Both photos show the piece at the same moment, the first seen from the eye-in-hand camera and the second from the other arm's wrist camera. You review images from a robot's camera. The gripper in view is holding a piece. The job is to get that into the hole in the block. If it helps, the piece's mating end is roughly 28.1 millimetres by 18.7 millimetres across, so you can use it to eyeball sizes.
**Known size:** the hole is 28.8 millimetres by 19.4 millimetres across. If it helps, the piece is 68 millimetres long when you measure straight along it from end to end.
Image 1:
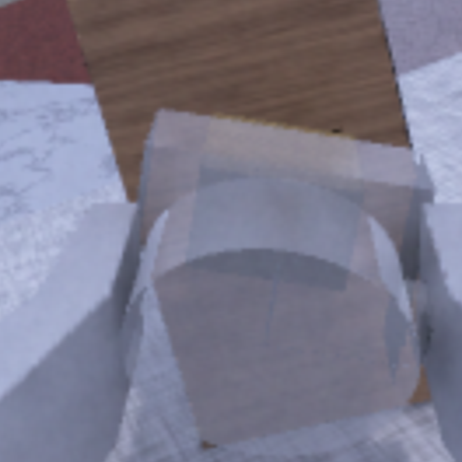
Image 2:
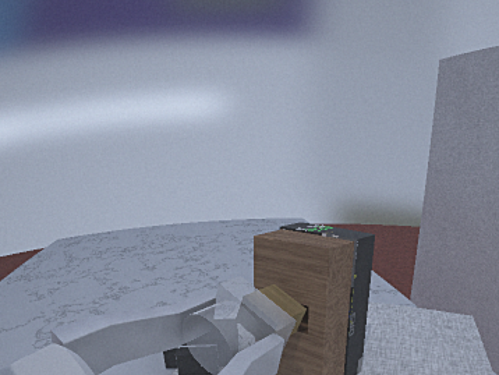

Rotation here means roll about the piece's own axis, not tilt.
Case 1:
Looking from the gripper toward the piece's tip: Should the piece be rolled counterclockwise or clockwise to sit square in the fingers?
counterclockwise
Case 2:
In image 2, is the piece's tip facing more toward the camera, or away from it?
away
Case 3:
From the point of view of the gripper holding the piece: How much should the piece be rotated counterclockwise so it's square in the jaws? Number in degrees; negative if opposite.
+10
